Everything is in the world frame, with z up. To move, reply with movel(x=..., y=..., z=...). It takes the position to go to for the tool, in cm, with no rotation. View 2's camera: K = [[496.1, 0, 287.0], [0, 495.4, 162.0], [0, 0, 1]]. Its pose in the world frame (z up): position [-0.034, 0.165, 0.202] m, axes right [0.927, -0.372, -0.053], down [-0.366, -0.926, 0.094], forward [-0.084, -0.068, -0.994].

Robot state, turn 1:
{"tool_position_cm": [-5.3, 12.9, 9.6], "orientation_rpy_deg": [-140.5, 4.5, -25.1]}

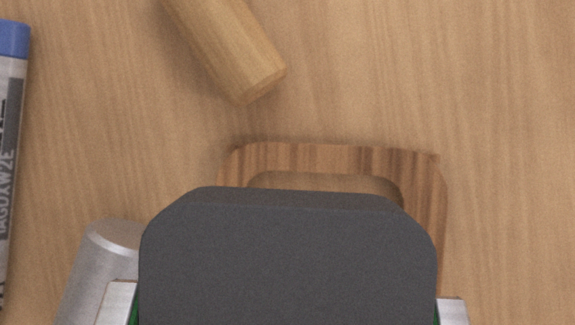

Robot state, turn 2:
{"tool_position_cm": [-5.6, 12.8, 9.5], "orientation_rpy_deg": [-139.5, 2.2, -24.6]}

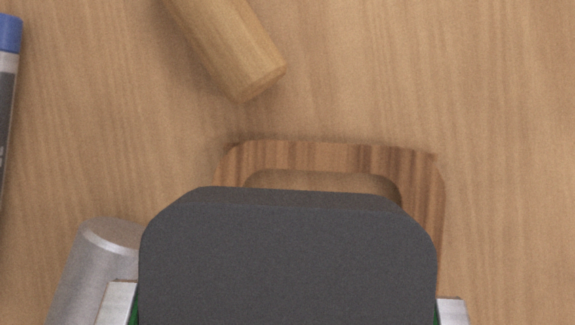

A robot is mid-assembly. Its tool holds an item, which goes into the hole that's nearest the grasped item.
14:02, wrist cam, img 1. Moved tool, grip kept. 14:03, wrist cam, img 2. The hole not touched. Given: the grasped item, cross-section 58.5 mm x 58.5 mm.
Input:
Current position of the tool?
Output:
[-5.6, 12.8, 9.5]
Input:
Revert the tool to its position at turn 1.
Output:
movel(x=-5.3, y=12.9, z=9.6)
